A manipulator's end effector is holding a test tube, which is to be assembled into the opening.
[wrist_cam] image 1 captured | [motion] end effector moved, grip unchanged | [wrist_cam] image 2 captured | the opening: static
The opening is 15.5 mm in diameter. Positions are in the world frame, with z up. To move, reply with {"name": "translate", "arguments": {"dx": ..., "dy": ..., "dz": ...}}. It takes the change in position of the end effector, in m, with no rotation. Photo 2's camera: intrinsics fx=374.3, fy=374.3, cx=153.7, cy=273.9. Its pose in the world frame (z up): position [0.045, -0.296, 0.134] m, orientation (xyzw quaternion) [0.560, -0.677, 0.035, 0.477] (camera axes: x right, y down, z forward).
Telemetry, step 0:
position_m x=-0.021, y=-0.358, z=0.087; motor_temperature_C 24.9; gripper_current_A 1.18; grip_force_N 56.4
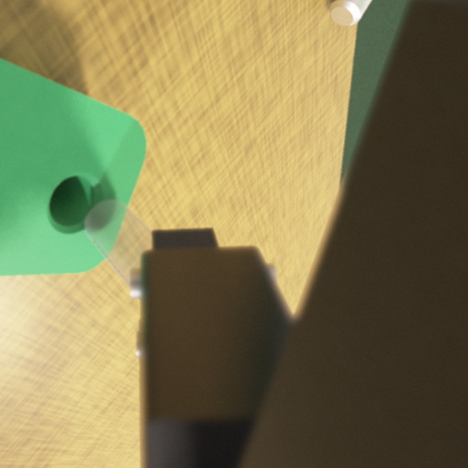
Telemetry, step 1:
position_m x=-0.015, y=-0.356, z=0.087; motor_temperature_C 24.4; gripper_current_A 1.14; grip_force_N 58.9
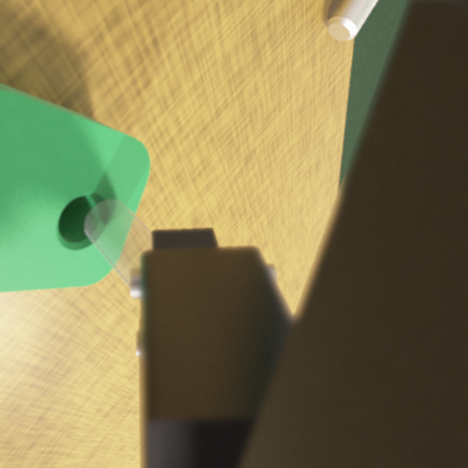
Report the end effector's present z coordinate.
0.087
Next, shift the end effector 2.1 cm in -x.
{"name": "translate", "arguments": {"dx": -0.021, "dy": 0.000, "dz": 0.000}}
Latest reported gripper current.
1.14 A
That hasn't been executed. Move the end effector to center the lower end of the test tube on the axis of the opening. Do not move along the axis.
{"name": "translate", "arguments": {"dx": 0.000, "dy": 0.006, "dz": 0.000}}
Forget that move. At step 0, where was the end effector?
x=-0.021, y=-0.358, z=0.087
